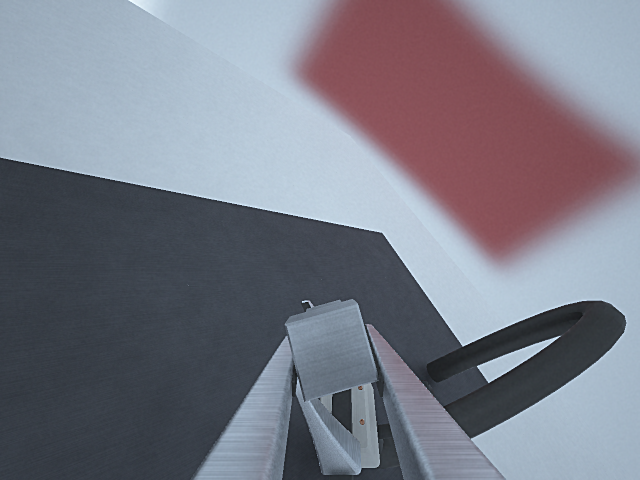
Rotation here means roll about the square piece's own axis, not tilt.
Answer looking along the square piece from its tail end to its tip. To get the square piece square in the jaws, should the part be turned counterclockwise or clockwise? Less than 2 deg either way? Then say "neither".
Clockwise
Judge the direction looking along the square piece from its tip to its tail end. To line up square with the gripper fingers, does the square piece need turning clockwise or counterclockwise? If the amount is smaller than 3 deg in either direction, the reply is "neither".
Counterclockwise
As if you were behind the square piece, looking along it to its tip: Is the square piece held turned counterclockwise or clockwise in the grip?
Counterclockwise
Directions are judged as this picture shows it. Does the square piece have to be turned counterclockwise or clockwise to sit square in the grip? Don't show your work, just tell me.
Clockwise
